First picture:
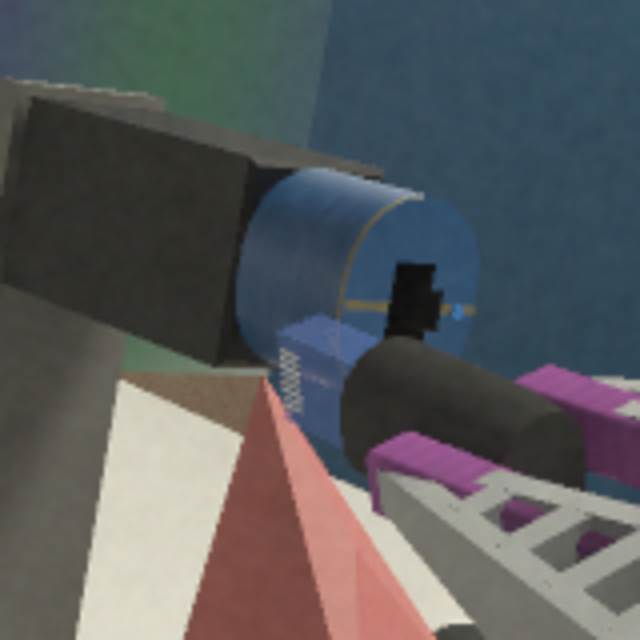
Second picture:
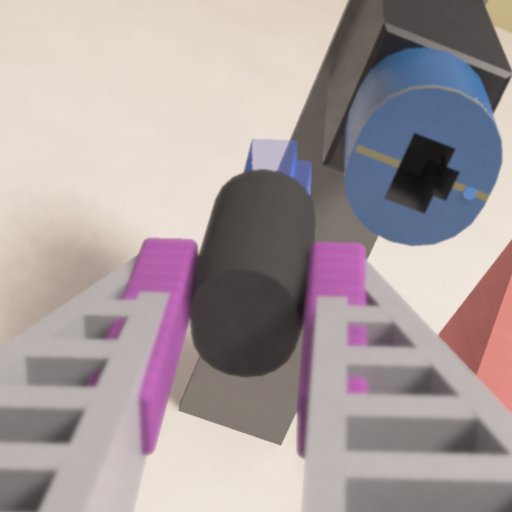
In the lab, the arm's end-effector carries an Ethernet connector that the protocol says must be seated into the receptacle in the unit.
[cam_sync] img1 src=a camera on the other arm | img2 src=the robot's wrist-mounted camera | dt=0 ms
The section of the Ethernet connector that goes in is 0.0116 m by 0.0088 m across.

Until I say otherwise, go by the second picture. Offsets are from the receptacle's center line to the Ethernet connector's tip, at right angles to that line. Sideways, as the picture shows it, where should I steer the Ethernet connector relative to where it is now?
Further right
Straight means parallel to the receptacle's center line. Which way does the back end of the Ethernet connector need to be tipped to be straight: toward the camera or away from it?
The back end needs to be tipped toward the camera.
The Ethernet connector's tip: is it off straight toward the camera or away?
Toward, by 2.8°.
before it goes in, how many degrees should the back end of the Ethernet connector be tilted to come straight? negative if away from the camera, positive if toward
+2.8°
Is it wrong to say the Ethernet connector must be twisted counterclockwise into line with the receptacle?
Yes
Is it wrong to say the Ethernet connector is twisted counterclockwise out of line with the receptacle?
No
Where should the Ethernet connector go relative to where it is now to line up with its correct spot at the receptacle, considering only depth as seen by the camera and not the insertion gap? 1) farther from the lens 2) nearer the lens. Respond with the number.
1
